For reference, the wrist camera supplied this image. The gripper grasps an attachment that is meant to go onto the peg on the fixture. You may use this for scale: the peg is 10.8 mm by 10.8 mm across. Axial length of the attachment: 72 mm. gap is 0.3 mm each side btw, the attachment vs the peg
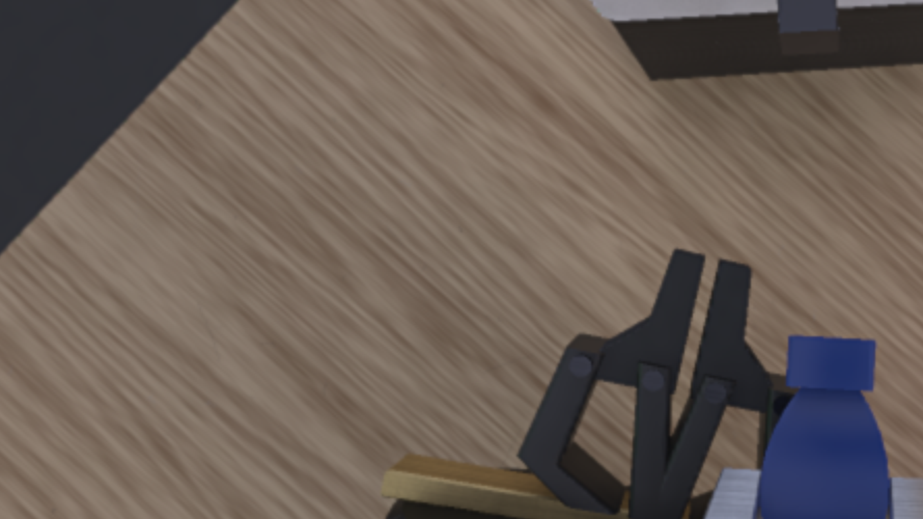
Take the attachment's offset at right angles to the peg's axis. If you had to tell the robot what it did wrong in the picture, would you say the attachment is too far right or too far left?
I'd say it's too far right.

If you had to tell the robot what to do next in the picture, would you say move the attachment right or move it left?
I'd say move it left.

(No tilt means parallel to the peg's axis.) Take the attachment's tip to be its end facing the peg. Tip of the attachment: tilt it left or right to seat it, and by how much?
Left by 7°

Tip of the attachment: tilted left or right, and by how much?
Right by 7°

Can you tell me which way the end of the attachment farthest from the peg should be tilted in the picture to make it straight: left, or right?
Right

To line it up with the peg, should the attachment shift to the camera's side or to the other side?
the camera's side
